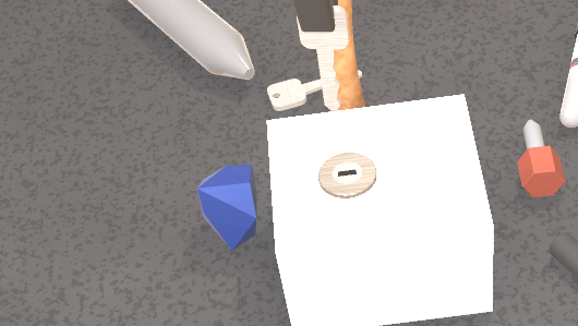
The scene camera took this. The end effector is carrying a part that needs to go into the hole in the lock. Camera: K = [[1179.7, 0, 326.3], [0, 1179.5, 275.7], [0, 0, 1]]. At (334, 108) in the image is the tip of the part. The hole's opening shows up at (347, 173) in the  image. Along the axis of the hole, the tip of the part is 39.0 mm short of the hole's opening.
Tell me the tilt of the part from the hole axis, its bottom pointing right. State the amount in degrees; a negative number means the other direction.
0

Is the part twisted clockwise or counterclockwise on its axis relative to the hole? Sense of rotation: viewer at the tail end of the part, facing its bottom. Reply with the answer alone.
Clockwise

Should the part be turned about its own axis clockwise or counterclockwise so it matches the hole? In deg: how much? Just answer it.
Counterclockwise, 13°

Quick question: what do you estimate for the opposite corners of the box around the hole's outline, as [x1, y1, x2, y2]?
[337, 169, 356, 176]

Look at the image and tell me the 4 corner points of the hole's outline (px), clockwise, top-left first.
(337, 171), (356, 169), (356, 174), (338, 176)

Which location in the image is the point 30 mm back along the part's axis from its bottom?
(326, 53)

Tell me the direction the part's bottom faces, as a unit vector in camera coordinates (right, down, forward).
[0.10, 0.62, 0.78]

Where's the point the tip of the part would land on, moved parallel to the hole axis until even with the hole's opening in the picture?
(343, 174)
